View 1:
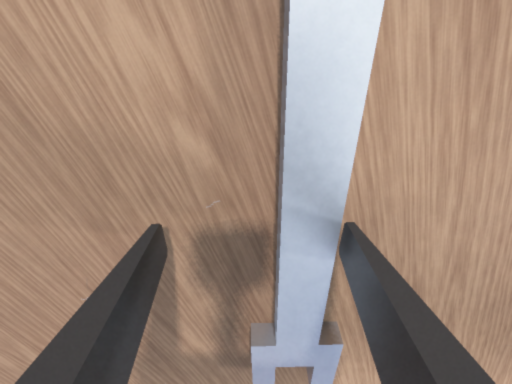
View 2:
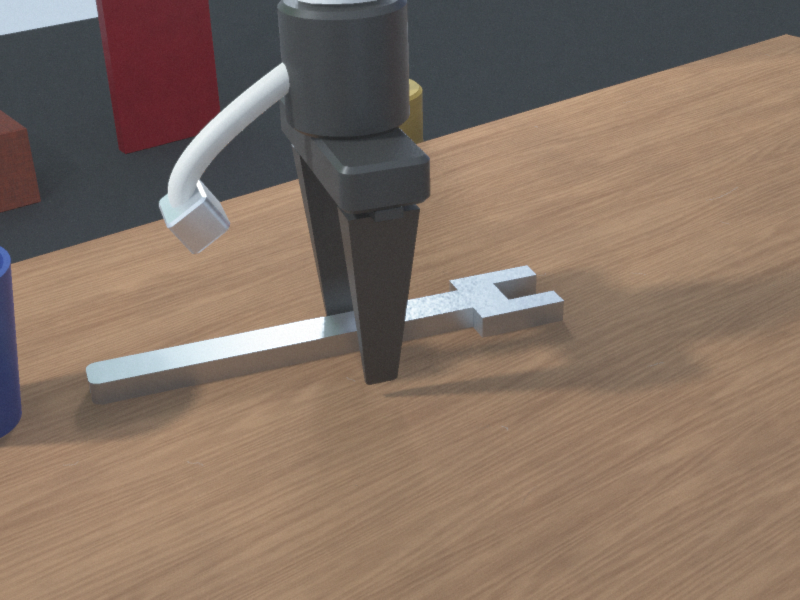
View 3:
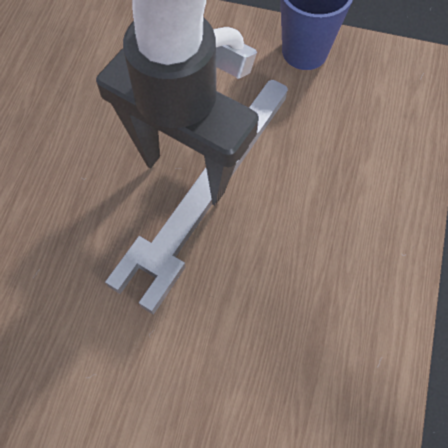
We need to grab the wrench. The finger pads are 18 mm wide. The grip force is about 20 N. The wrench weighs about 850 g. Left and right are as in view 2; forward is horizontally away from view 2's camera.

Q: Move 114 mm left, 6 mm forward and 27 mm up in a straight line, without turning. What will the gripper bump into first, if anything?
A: Nothing
